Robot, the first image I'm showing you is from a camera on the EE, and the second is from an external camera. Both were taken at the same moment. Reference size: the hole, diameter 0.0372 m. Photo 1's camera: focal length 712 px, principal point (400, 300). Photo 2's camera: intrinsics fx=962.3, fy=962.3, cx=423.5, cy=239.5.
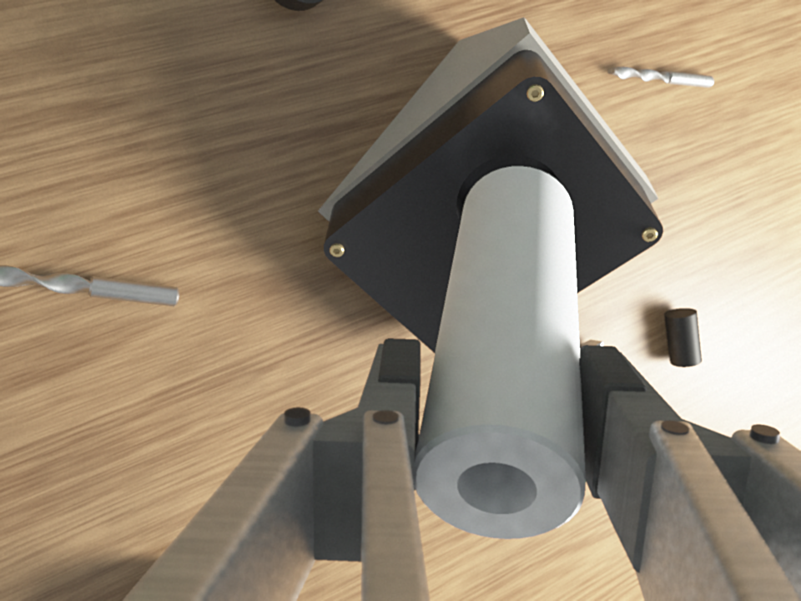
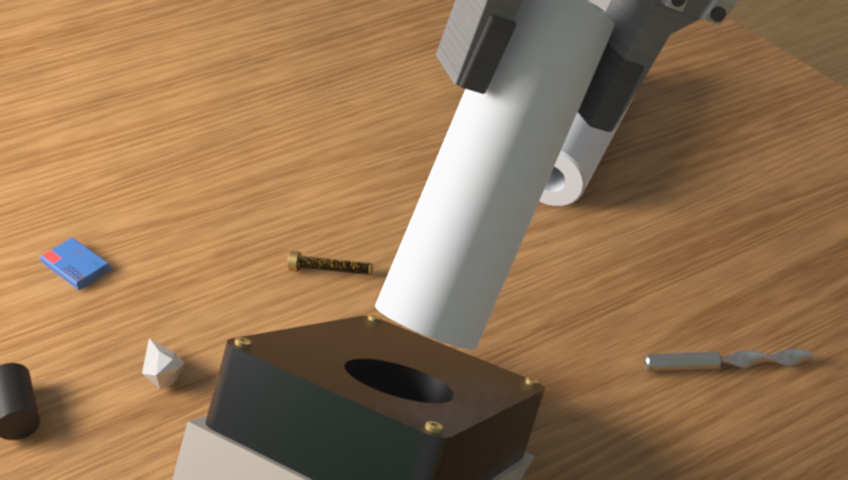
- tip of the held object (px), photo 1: (517, 215)
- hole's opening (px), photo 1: (509, 204)
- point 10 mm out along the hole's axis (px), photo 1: (512, 218)
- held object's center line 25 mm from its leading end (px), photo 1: (514, 258)
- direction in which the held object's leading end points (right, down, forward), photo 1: [0.17, -0.59, 0.79]
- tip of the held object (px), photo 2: (426, 326)
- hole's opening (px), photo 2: (399, 380)
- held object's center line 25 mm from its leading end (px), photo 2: (456, 253)
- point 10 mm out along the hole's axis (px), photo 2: (407, 351)
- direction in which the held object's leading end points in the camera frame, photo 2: [-0.39, 0.92, 0.07]
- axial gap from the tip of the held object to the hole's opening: 21 mm
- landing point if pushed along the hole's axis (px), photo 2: (407, 388)
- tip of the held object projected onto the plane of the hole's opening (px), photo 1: (511, 185)
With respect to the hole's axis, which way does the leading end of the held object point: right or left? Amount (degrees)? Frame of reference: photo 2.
6° left
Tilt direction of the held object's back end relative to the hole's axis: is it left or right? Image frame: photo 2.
right
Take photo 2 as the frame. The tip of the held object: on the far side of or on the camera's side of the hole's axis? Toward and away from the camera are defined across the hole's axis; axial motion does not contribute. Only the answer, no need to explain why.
camera's side
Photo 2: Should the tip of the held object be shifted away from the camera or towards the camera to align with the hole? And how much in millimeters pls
7 mm away
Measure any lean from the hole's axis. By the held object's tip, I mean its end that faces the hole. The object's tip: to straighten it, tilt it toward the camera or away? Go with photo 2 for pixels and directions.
Away, by 4°.
